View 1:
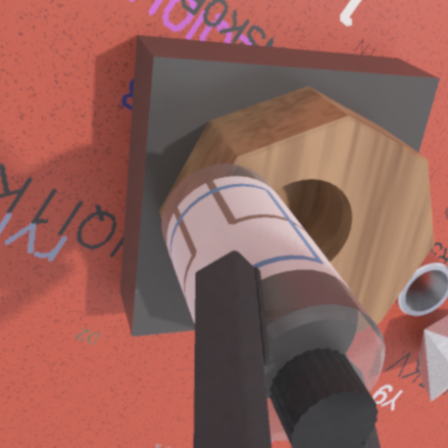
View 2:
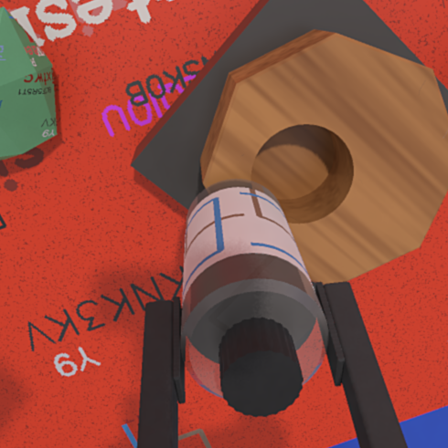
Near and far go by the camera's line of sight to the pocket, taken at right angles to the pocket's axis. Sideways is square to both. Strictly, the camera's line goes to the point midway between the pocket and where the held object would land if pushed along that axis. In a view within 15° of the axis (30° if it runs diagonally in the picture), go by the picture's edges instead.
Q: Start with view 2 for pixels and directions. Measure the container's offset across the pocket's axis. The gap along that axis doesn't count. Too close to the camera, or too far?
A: Too far.

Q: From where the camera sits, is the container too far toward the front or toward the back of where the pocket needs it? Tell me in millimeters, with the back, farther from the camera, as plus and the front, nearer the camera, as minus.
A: +5.7 mm

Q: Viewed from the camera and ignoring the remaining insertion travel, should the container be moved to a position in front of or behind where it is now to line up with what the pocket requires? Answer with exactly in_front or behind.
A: in_front

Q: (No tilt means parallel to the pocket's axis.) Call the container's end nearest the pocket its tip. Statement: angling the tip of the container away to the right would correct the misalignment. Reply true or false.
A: false

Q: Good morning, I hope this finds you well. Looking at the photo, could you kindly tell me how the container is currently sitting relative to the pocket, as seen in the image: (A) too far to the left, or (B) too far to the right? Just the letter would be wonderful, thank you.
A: A

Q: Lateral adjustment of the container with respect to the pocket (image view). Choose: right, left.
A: Right
